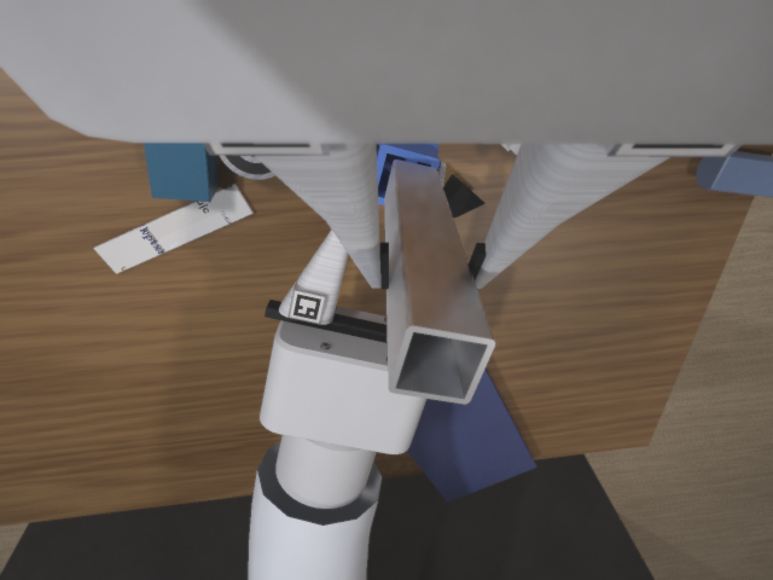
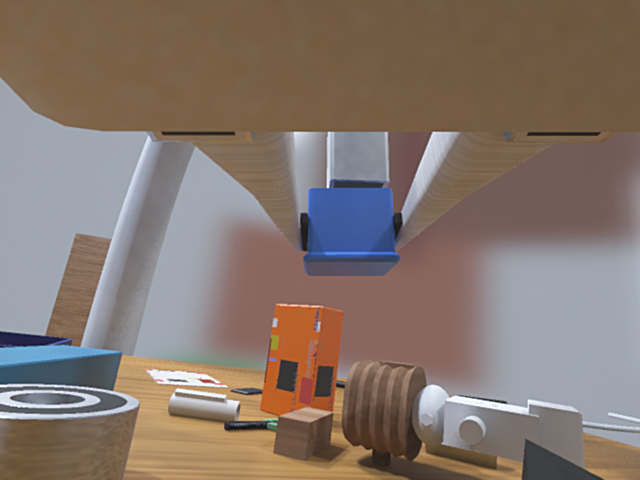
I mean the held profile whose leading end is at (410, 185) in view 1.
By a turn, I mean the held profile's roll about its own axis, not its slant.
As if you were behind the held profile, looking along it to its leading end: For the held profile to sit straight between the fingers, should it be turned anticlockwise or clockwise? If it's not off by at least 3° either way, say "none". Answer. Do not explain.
Anticlockwise

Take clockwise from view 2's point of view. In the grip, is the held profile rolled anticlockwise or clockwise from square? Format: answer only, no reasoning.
Anticlockwise

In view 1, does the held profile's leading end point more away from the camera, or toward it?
Away

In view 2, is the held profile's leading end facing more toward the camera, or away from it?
Toward

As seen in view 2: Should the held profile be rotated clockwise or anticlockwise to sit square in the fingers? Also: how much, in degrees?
13° clockwise
